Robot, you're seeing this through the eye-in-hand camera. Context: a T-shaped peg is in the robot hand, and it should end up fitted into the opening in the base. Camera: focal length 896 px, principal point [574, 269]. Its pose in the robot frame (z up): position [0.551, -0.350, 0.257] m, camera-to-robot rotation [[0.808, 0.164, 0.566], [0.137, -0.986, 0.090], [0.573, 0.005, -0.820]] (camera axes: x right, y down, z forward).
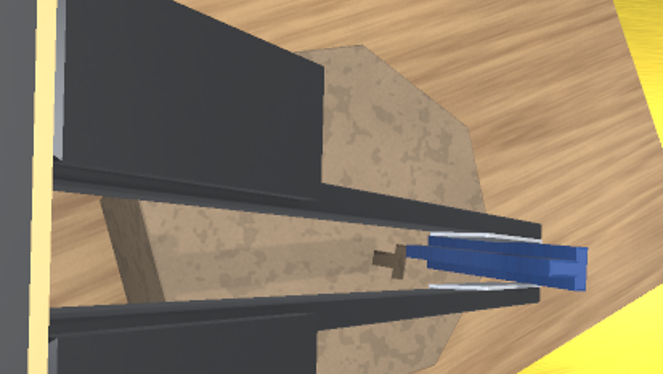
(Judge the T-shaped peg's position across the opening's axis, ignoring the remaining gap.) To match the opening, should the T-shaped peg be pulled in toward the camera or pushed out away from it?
Pulled in
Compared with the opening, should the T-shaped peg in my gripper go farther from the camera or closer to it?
It should go closer to the camera.
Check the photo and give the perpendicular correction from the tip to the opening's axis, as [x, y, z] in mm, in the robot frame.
[-2.9, -2.6, 0.0]
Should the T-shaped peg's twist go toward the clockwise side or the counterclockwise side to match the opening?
clockwise
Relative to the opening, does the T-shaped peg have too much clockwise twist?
No.
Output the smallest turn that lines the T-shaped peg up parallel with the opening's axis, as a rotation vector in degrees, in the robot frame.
[-4, 1, 0]
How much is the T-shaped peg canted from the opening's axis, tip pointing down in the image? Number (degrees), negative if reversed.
-3
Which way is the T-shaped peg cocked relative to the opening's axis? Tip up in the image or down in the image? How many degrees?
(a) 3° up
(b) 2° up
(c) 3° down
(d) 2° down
a
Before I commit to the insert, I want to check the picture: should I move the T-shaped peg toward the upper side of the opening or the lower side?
Move it toward the lower side in the picture.
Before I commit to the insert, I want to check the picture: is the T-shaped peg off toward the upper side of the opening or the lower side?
It's off toward the upper side in the picture.
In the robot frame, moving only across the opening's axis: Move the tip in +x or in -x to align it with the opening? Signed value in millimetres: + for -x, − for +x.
2.9
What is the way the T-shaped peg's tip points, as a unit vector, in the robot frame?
[0.02, 0.06, -1.00]
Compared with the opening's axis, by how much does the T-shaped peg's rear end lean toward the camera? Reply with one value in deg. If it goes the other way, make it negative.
2
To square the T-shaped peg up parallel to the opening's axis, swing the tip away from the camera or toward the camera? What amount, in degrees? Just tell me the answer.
toward, 2°
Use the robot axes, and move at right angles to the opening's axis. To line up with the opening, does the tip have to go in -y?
yes
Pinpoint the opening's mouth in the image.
[389, 260]
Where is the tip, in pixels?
[420, 251]
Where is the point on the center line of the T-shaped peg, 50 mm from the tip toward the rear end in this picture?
[528, 264]
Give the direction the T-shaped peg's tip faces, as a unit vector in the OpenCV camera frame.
[-0.55, -0.07, 0.83]
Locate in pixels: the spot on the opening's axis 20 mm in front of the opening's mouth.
[425, 259]
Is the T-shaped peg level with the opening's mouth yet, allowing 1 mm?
no
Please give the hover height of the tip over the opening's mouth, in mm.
10.4 mm
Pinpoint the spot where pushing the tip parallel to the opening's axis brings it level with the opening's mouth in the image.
[402, 251]
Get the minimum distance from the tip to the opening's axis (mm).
3.9 mm
